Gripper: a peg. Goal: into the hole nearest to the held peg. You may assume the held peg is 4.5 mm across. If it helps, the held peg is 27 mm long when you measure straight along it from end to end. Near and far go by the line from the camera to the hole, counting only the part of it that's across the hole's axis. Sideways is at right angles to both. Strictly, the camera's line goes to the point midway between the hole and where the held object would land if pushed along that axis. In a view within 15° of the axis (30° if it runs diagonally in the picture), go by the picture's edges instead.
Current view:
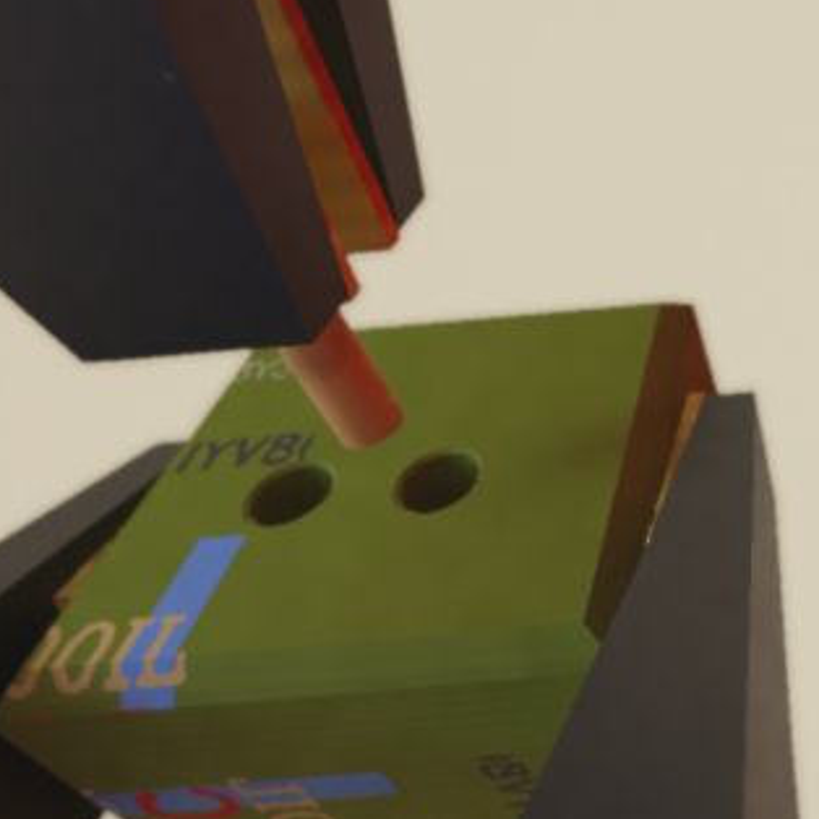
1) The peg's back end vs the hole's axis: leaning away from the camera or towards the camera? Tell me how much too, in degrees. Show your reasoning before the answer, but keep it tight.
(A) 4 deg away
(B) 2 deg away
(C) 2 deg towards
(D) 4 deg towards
If it were straight, the peg would be seen about 53° from end-on
It's seen about 57° from end-on
Its back end leans 57 - 53 = 4° away from the camera, so its tip points towards the camera
So: A
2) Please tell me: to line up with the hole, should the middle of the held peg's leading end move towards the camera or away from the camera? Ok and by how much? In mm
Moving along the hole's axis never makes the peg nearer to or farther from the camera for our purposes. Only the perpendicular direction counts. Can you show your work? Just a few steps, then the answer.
Tip at [373, 426], hole at [438, 479]
Gap along the axis ≈ 7.9 mm
Pushed straight in, it lands at [415, 495]
Its miss has a component of 2.7 px towards the camera
Scale that way ≈ 8.19 px/mm
Offset = 2.7 / 8.19 = 0.3 mm
So: Away, 0.3 mm
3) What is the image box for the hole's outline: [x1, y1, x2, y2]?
[397, 450, 477, 510]
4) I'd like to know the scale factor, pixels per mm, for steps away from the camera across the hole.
8.1
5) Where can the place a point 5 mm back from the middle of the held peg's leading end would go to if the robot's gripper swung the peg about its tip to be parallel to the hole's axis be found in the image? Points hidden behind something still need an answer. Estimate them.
[343, 378]
